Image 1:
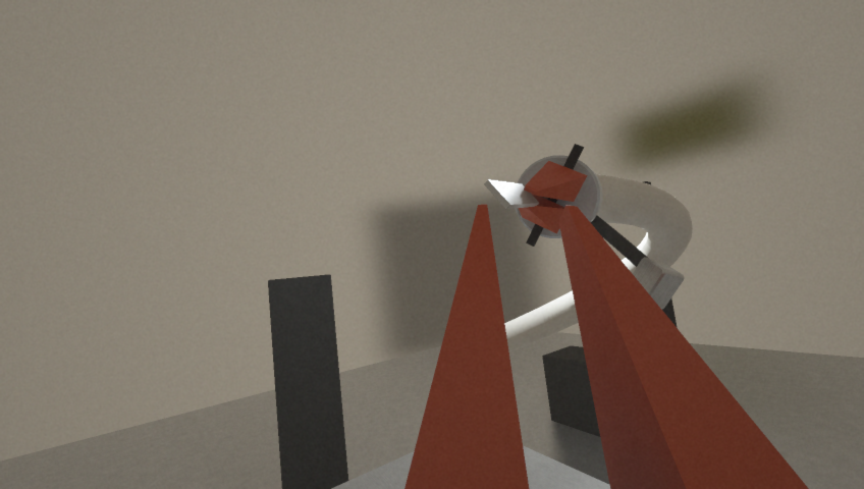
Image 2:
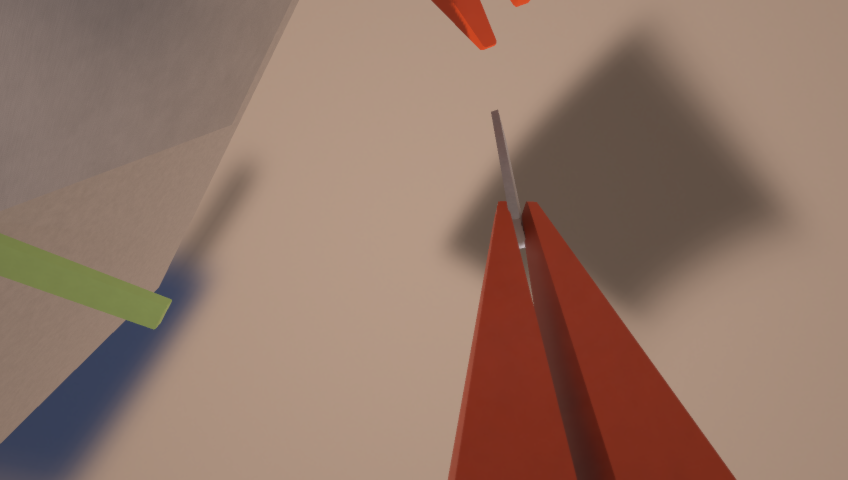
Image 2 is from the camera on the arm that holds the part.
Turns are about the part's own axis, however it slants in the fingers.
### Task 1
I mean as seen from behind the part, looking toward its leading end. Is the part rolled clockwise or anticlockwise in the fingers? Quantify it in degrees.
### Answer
22 degrees anticlockwise

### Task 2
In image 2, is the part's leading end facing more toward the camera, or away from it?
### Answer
away

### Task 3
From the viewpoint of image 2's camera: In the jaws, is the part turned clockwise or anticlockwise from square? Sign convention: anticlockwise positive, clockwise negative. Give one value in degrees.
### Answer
22
